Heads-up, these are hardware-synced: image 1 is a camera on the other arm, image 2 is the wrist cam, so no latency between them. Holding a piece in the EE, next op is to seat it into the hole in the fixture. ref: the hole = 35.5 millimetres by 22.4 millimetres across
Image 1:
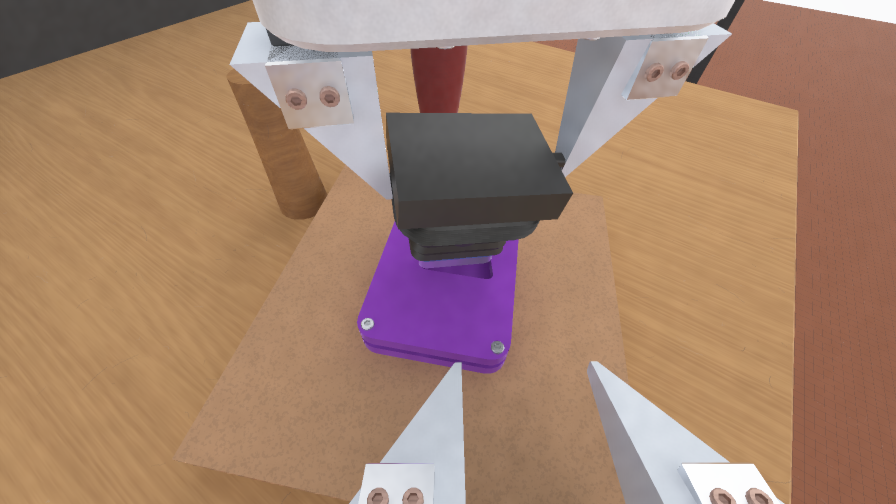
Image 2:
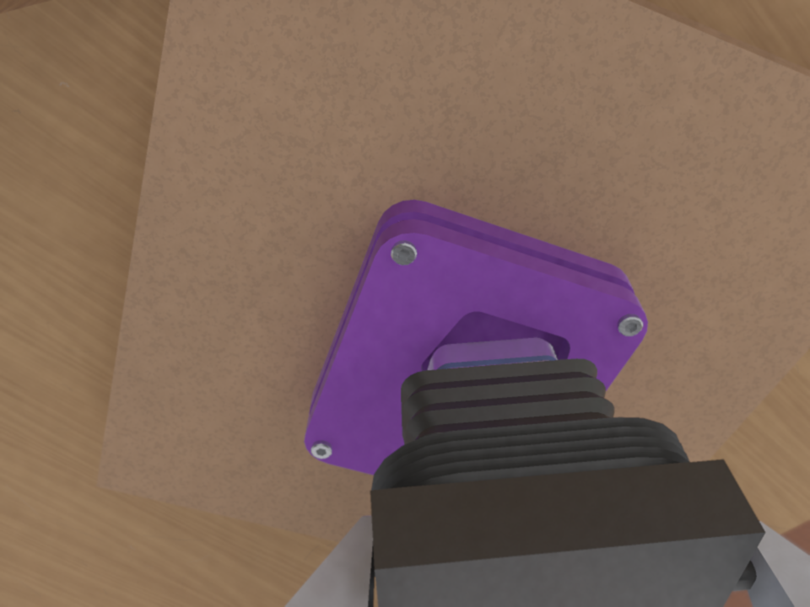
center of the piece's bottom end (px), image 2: [489, 373]
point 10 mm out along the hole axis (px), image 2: [507, 387]
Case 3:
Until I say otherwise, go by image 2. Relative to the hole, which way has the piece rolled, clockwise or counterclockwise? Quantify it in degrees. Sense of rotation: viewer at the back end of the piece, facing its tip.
21° counterclockwise
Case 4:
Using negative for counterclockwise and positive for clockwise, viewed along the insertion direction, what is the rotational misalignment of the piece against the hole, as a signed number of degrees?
-21°
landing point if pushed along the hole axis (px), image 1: [451, 255]
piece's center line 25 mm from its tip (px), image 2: [511, 460]
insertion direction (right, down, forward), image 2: [0.01, -0.57, 0.82]
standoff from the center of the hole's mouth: 6.4 mm
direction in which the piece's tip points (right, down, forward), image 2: [-0.09, -0.63, 0.77]
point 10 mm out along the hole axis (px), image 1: [460, 243]
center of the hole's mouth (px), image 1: [459, 256]
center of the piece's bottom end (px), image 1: [451, 247]
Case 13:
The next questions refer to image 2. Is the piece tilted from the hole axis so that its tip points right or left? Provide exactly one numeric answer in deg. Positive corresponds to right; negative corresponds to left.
-5
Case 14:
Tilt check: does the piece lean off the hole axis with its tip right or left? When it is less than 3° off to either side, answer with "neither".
left
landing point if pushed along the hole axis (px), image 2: [486, 356]
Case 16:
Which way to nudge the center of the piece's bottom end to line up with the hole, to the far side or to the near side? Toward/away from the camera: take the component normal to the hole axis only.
far side
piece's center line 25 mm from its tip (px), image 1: [459, 214]
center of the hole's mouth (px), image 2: [502, 359]
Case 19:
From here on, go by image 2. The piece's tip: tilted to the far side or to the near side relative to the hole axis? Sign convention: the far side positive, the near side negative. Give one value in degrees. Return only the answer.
-6
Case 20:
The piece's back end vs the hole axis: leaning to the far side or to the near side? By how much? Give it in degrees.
6° to the far side
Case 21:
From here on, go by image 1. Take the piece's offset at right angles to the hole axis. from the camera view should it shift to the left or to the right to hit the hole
to the right
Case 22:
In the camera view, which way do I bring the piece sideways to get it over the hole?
To the right
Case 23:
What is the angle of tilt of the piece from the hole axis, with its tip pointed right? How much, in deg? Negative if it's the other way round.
-7
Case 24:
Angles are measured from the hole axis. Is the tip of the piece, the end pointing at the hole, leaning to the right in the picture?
No
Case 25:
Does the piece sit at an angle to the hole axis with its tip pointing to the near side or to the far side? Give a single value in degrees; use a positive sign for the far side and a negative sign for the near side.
3
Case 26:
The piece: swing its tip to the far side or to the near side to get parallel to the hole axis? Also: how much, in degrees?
3° to the near side
